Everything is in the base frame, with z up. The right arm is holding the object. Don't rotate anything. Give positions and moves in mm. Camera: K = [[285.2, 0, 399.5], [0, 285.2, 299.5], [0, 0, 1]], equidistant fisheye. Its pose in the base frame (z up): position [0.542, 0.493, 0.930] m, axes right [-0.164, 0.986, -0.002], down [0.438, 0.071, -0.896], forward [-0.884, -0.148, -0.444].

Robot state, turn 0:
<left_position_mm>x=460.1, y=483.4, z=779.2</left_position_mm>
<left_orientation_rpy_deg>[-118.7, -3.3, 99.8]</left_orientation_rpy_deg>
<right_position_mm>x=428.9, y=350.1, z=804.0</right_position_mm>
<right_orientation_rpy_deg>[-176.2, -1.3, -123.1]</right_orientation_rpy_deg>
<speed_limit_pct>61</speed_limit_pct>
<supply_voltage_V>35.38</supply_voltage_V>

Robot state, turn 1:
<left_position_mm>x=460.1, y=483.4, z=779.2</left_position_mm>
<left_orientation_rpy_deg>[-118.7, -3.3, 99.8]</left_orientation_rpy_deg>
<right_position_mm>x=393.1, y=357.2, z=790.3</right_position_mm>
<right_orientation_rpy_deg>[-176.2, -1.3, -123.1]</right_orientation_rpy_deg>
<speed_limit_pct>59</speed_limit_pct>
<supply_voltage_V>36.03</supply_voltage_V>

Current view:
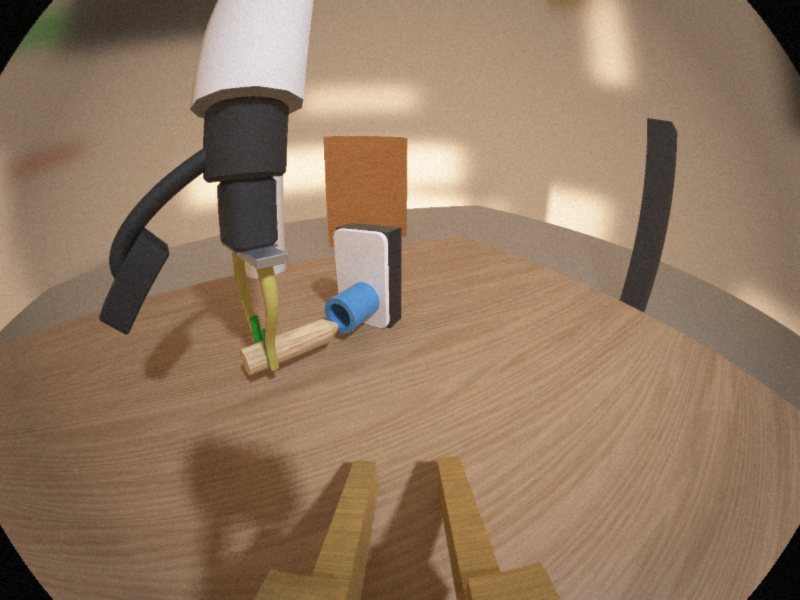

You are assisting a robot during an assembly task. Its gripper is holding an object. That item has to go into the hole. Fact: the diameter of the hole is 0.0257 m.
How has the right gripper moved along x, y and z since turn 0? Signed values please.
x=-35.8, y=7.1, z=-13.7

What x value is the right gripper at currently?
393.1

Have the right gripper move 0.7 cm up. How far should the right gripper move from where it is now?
x=0.0, y=0.0, z=7.0
